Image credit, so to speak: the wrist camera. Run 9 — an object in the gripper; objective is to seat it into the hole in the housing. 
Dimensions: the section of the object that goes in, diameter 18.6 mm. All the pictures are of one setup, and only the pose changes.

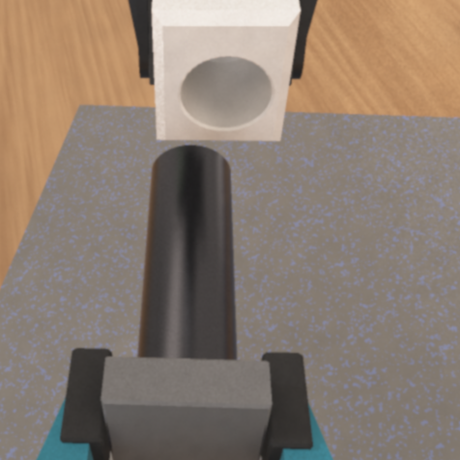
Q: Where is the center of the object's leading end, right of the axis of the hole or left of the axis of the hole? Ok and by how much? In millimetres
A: Left, 8.7 mm
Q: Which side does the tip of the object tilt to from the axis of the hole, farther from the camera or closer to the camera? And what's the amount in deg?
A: Farther, 1.3°
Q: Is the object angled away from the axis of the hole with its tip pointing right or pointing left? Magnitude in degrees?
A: Right, 0.4°
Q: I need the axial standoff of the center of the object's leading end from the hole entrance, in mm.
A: 21.0 mm

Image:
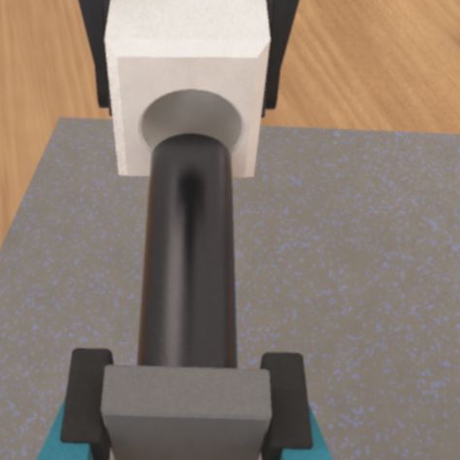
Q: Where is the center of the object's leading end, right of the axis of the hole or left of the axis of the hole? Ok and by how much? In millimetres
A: Right, 0.1 mm
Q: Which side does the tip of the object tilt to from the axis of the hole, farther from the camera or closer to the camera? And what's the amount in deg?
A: Closer, 3.6°
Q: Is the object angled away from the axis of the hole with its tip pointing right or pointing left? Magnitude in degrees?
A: Right, 0.3°
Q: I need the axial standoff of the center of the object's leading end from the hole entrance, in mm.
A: 3.0 mm

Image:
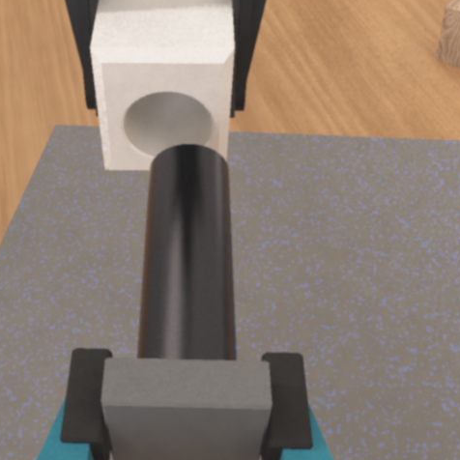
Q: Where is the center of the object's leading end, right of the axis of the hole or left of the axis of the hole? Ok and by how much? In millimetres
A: Right, 5.4 mm
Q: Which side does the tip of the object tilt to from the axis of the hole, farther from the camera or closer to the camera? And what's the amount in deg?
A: 0.0°
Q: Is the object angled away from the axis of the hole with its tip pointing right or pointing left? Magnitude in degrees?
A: 0.0°
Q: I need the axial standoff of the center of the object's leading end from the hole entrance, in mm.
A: 17.3 mm

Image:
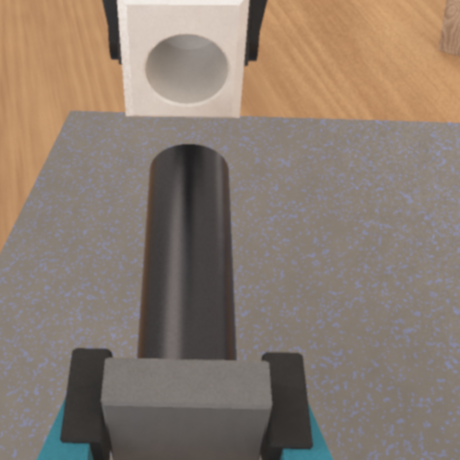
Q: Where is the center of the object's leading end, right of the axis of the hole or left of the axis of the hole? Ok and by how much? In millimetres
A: Right, 1.4 mm
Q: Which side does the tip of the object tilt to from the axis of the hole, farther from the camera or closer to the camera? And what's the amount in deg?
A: Closer, 2.0°
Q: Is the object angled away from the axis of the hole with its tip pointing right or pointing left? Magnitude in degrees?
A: Left, 0.6°
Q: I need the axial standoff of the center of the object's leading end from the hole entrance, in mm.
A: 38.0 mm

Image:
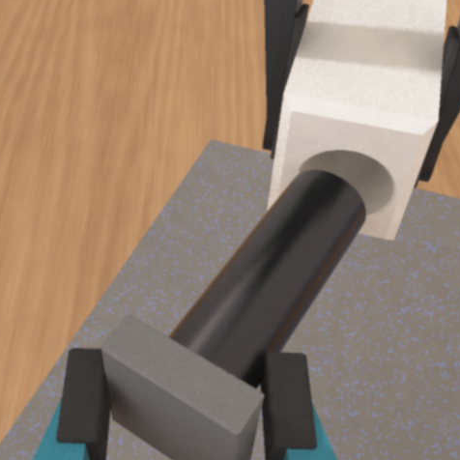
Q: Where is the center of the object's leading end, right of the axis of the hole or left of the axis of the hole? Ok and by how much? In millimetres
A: Left, 3.1 mm
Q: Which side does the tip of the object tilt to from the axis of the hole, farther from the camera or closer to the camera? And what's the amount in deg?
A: Farther, 1.3°
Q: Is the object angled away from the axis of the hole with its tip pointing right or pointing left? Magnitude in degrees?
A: Right, 16.9°
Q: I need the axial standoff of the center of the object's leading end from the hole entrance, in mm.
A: 11.7 mm

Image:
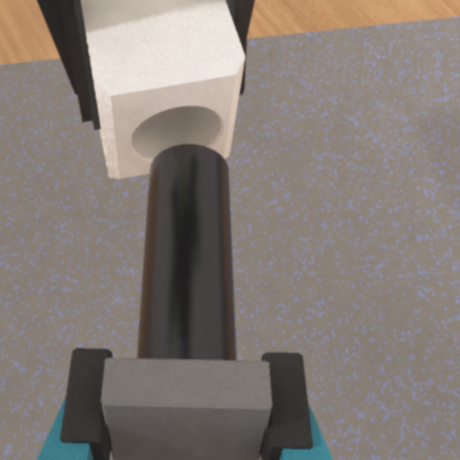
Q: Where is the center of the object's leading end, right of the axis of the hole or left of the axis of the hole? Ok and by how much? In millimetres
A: Right, 0.5 mm
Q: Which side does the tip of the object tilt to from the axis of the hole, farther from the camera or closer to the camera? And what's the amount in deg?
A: Farther, 15.4°
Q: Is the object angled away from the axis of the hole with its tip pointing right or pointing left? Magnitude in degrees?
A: Right, 11.4°
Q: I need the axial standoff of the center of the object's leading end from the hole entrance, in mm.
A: 12.5 mm
